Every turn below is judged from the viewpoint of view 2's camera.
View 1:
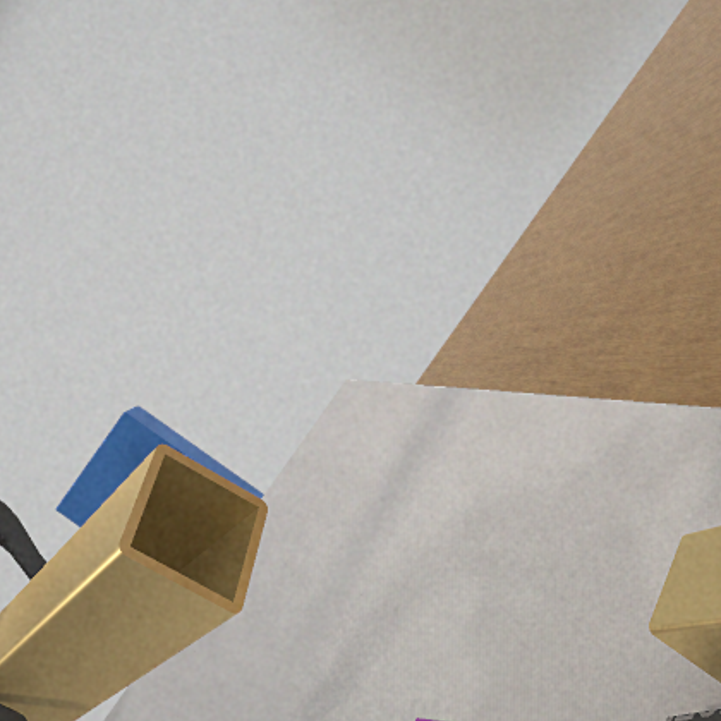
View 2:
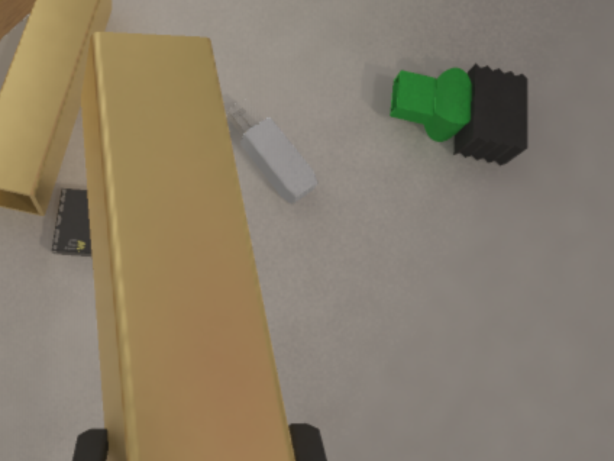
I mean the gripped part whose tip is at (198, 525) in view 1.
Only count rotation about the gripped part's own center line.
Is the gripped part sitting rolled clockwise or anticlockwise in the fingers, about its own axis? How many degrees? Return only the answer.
15 degrees clockwise
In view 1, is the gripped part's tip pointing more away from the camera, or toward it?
toward
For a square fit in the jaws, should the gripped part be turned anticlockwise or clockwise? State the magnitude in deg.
15 degrees anticlockwise
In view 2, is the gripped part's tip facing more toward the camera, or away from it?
away
